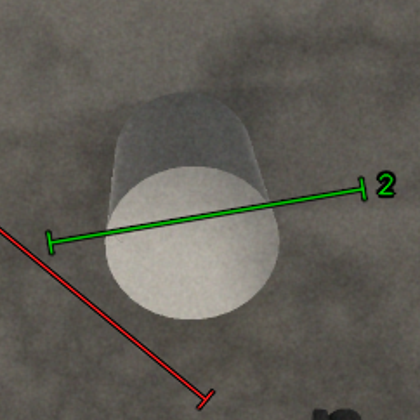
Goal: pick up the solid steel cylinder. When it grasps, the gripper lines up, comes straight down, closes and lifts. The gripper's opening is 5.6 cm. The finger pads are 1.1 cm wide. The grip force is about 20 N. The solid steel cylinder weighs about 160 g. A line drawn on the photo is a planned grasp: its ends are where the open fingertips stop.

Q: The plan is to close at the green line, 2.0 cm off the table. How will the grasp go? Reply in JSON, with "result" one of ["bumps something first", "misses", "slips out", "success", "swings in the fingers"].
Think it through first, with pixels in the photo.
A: Open fingertips: (49, 242) and (362, 189)
Way in: clear.
The fingers overlap it by 1.6 cm from their tips.
Width at the pads: 2.6 cm
Once gripped, the pads press on it head-on.
Weight: about 160 g
Center of mass: (187, 196), 0.4 cm horizontally from the middle of where it's gripped
The pads can hold that.
Answer: {"result": "success"}
